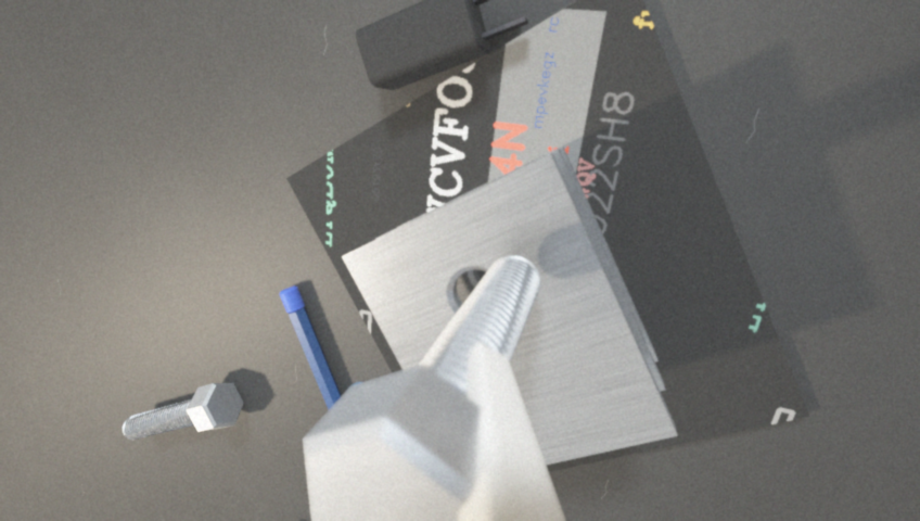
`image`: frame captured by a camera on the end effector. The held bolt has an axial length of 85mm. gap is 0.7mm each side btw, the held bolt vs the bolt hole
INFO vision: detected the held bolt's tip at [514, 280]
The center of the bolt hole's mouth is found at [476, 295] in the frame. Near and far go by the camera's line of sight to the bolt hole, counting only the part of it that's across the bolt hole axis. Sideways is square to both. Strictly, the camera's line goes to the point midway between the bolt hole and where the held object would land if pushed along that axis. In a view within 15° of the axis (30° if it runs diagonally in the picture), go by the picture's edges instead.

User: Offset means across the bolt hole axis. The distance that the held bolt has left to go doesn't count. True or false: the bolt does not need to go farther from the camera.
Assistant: False
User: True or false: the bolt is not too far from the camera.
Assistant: True
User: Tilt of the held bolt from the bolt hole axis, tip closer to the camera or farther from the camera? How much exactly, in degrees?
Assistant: closer, 4 deg
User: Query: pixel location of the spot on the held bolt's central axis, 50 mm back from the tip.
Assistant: [463, 371]
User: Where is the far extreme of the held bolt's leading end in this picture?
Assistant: [503, 298]
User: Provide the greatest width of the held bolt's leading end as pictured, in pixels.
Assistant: 49 px
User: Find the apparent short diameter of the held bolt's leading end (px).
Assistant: 44 px
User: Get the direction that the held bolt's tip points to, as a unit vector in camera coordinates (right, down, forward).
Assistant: [0.31, -0.32, 0.89]
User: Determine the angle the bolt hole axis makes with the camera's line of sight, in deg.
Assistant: 25 deg
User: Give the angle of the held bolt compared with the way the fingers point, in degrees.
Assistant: 20 deg
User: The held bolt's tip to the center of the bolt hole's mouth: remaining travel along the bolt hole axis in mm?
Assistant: 10.5 mm
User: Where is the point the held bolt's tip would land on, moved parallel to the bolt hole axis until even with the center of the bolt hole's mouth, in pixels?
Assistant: [520, 269]
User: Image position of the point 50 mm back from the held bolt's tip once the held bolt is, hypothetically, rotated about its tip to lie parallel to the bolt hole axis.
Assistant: [473, 361]
